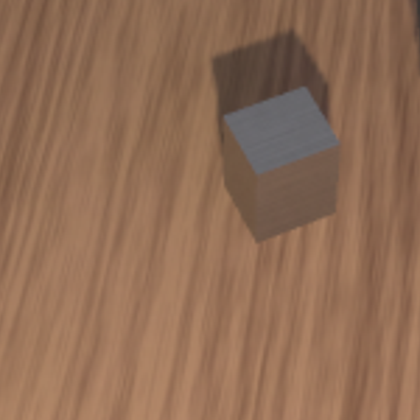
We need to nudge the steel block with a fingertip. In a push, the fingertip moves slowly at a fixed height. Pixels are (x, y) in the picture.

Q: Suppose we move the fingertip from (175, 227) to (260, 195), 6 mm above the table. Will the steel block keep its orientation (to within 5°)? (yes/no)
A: yes
